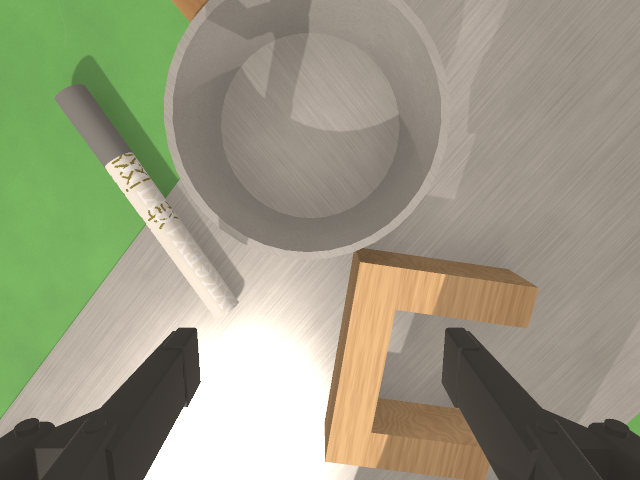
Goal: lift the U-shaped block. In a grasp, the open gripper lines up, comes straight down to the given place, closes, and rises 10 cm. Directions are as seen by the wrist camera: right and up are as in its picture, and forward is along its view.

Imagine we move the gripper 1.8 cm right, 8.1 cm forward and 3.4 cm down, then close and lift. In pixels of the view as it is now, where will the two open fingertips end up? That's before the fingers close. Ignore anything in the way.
(275, 373) and (430, 373)

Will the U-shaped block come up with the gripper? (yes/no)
yes

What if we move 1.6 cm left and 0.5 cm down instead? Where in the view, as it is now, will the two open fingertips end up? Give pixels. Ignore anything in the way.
(155, 368) and (398, 368)
